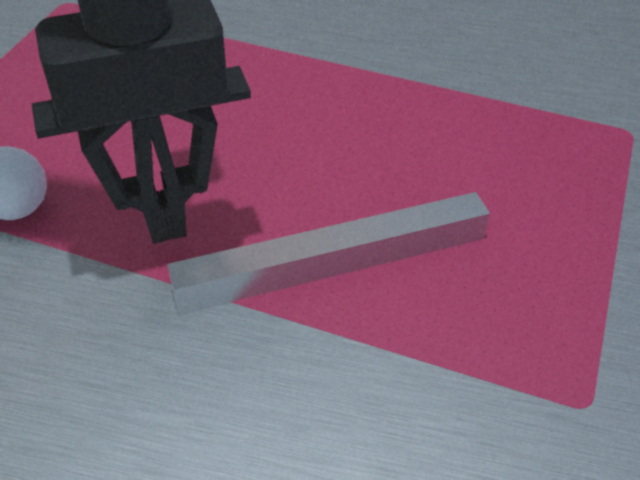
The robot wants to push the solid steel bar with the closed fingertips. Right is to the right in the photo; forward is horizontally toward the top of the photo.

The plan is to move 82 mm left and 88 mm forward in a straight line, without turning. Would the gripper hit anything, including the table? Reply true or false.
false
